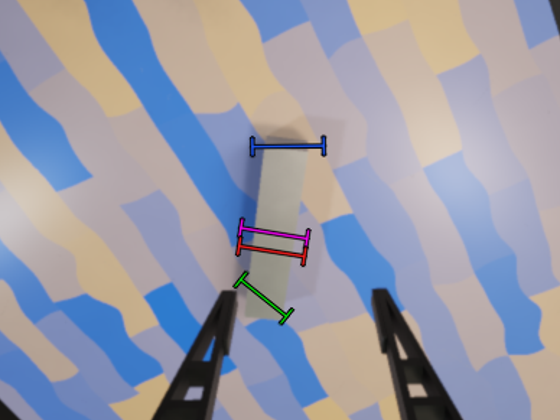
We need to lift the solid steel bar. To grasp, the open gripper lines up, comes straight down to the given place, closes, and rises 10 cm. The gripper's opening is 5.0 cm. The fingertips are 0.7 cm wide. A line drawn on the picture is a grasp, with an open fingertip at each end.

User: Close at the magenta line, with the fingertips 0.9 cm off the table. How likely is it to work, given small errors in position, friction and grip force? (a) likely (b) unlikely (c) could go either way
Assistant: a
